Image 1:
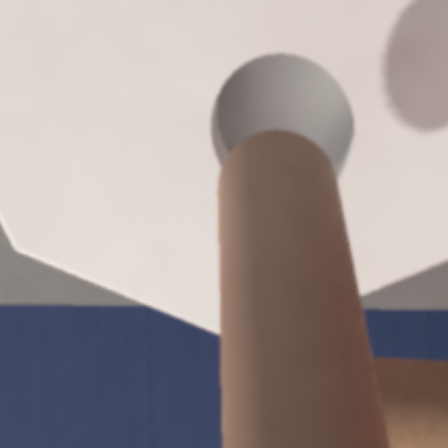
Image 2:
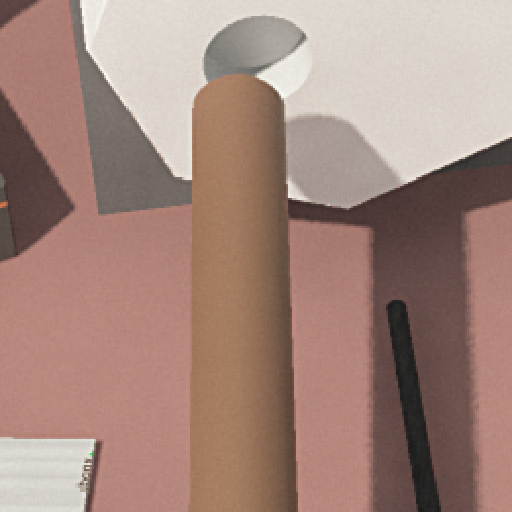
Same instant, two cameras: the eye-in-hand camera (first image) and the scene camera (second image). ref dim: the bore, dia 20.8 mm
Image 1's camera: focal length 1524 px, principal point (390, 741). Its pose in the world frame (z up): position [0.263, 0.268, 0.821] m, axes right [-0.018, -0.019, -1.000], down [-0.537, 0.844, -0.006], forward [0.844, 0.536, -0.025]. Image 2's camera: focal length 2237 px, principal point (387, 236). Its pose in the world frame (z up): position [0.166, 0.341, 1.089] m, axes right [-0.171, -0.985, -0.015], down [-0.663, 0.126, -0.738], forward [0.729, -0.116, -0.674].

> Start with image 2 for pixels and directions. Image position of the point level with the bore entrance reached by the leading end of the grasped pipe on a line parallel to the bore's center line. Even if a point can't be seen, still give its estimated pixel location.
(229, 63)

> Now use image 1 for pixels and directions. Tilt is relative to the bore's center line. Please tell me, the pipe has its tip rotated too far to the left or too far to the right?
Too far to the left.

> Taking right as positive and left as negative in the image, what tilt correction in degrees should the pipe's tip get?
4.5°

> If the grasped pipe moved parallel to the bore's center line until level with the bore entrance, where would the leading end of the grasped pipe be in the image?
(282, 170)

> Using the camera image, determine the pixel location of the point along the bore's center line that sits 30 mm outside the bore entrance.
(272, 178)

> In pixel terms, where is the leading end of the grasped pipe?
(278, 191)

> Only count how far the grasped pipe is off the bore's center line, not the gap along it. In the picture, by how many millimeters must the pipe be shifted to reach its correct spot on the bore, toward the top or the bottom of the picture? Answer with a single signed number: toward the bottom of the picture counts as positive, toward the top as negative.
-5.4 mm

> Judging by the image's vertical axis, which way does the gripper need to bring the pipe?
Up

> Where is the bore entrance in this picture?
(282, 131)

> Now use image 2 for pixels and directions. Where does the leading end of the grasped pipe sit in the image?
(238, 108)

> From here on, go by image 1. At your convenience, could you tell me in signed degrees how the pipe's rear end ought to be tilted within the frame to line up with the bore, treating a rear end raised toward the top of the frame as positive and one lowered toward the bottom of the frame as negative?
+6.8°

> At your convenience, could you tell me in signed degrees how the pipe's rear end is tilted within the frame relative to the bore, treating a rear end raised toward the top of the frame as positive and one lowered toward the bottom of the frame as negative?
-6.8°

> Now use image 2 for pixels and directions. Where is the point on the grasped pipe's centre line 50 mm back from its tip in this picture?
(241, 315)

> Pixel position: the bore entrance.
(258, 61)

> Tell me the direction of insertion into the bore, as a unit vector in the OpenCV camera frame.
[-0.17, -0.66, 0.73]

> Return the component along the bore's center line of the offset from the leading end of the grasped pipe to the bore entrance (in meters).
0.0135 m

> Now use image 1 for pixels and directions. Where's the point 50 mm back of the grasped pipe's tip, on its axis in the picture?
(294, 347)

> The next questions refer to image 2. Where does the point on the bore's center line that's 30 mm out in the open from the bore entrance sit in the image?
(280, 163)

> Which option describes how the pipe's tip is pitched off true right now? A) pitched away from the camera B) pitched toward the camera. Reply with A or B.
B

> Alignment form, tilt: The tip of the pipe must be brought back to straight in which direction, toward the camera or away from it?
The tip must be brought back 3.9° away from the camera.

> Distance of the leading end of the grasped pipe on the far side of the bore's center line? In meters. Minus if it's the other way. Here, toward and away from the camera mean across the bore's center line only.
-0.0007

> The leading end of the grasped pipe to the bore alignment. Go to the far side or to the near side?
Far side
